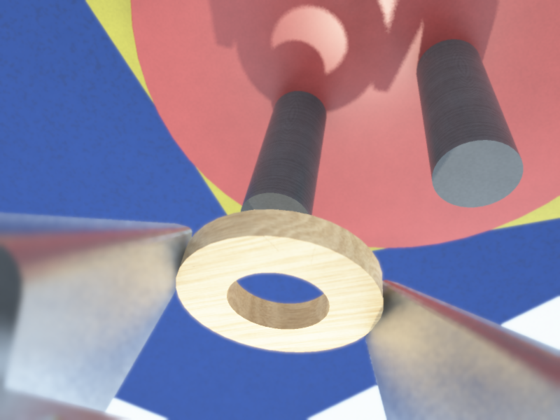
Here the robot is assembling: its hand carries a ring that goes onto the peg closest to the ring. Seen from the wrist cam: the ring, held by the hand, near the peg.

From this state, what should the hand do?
Swing the ring's back end 2.5° left and 3.8° toward the camera, pivoting on its leading end. Move the ring 4.6 mm left and 2.1 mm away from the camera. Then slide it straight on.
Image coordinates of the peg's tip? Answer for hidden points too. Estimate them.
(275, 220)
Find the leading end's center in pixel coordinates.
(281, 276)
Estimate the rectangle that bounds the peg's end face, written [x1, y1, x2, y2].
[240, 193, 310, 244]
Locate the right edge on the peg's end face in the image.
(309, 227)
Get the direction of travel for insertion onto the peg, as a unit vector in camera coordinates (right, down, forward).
[0.15, -0.67, 0.73]
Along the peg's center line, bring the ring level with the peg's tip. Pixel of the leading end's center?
(292, 218)
